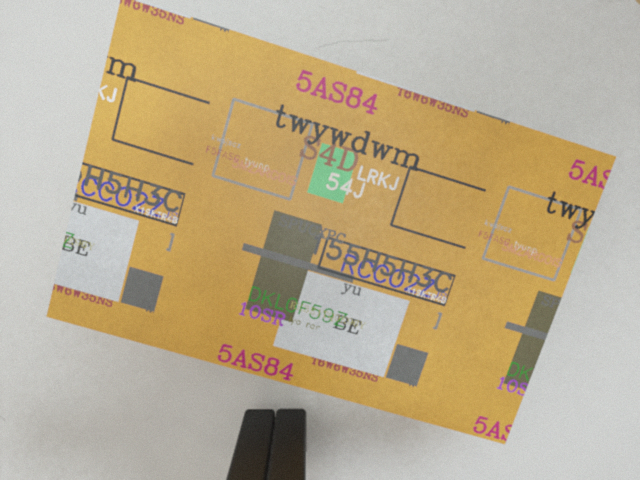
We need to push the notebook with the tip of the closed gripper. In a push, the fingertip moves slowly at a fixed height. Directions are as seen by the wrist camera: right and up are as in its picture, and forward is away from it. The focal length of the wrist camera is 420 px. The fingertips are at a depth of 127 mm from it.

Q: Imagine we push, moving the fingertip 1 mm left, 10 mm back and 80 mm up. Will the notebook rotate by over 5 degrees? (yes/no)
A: yes

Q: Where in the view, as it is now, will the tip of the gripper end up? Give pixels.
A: (269, 174)
